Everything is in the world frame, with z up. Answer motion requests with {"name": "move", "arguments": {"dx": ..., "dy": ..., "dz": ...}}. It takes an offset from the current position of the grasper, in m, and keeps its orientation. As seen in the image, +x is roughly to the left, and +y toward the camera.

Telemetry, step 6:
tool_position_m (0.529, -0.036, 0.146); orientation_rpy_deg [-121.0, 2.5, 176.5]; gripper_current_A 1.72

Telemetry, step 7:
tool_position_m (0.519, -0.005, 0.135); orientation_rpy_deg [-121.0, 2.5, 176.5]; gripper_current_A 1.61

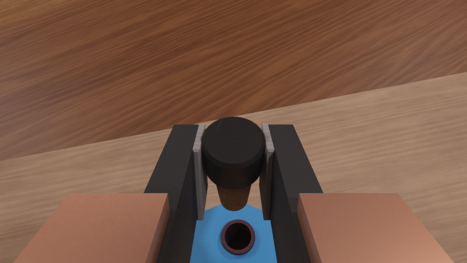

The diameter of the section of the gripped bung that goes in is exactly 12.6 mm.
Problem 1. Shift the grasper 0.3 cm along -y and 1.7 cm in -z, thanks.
{"name": "move", "arguments": {"dx": 0.000, "dy": -0.003, "dz": -0.017}}

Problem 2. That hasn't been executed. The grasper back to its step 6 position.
{"name": "move", "arguments": {"dx": 0.010, "dy": -0.031, "dz": 0.011}}

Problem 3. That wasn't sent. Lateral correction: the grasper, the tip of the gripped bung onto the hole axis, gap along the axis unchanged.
{"name": "move", "arguments": {"dx": 0.000, "dy": 0.000, "dz": 0.000}}

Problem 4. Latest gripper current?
1.61 A
